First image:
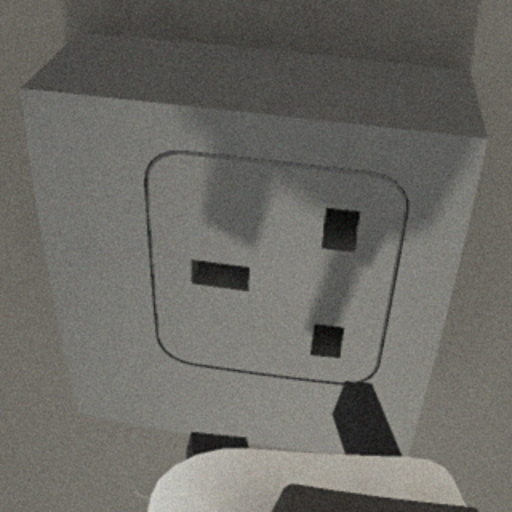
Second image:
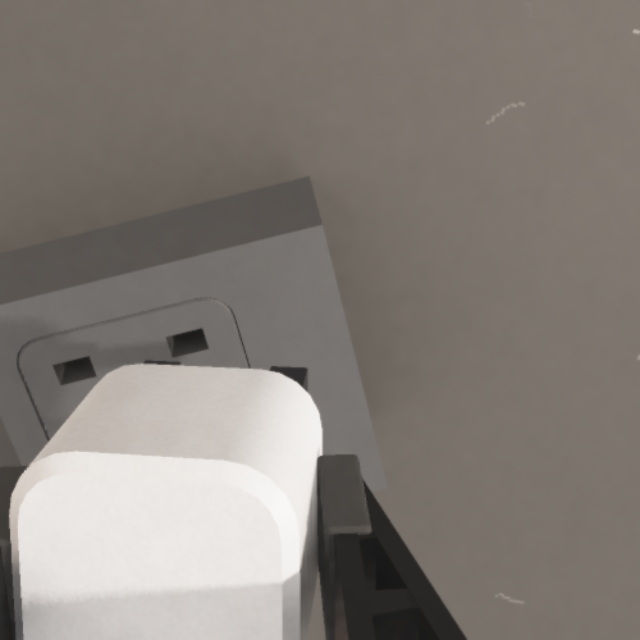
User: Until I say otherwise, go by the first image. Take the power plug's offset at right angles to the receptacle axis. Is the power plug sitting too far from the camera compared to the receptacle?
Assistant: Yes
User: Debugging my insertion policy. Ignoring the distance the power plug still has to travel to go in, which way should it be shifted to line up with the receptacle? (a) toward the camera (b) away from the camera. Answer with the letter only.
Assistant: a
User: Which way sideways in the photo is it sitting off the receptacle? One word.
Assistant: right
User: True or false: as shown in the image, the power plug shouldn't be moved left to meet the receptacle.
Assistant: False
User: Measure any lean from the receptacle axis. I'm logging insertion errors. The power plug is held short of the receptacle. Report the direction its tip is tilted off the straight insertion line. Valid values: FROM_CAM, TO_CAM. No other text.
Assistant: FROM_CAM
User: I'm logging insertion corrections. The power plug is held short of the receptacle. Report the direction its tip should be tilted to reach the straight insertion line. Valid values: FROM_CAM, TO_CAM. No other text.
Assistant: TO_CAM
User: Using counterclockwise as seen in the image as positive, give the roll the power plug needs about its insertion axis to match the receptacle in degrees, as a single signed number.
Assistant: 13
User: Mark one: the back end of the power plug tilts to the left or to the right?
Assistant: right
